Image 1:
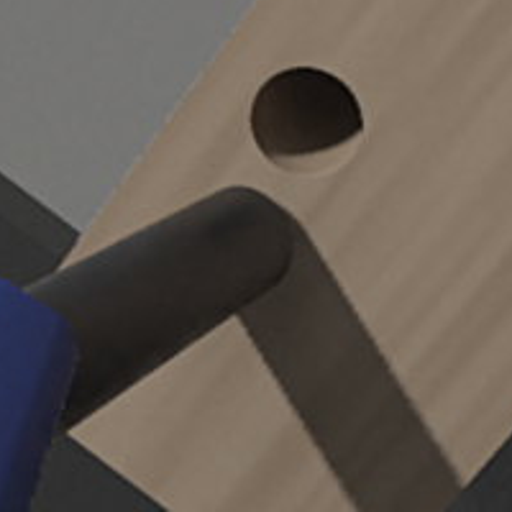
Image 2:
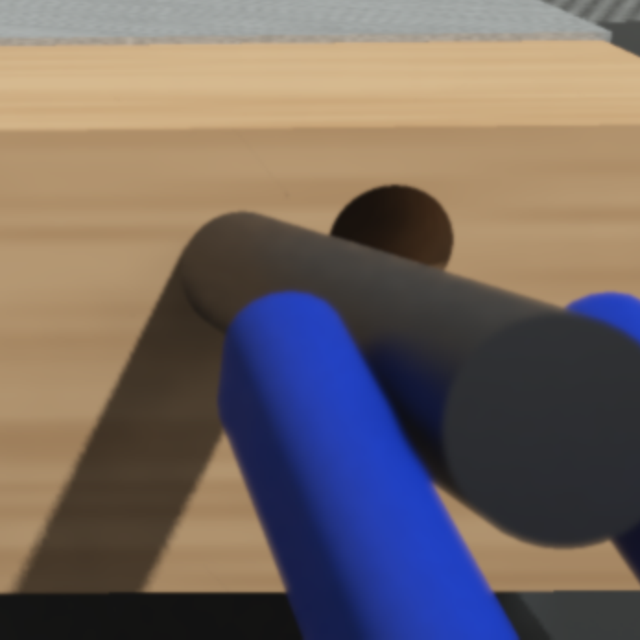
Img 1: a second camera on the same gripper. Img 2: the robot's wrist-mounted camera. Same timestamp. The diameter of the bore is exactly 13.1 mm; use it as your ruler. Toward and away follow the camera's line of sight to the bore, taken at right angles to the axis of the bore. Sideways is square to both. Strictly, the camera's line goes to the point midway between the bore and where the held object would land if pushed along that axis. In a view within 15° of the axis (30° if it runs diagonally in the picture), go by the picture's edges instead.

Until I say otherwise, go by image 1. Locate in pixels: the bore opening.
(306, 122)
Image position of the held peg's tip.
(242, 240)
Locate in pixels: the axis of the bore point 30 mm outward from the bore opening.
(251, 224)
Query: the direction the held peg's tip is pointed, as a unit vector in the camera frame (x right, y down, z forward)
[0.36, -0.03, 0.93]
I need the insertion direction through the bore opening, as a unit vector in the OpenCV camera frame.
[0.16, -0.17, 0.97]
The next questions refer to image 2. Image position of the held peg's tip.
(242, 272)
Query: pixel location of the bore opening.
(390, 244)
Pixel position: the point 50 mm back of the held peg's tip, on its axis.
(399, 350)
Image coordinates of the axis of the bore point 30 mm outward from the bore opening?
(506, 363)
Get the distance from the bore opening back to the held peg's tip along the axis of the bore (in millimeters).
1.7 mm
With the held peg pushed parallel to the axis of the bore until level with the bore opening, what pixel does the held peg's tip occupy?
(238, 266)
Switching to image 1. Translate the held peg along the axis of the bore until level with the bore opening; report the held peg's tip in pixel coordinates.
(245, 234)
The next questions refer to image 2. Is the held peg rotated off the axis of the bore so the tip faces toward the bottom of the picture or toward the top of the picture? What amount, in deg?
Down, 14°
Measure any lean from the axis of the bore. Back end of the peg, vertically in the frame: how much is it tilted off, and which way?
14°, up
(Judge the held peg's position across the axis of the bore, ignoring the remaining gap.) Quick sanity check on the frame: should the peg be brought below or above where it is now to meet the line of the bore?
Above
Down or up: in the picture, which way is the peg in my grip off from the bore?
down
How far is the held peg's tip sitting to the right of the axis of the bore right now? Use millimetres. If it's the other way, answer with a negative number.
-15.6
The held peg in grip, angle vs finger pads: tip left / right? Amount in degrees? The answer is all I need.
Right, 2°
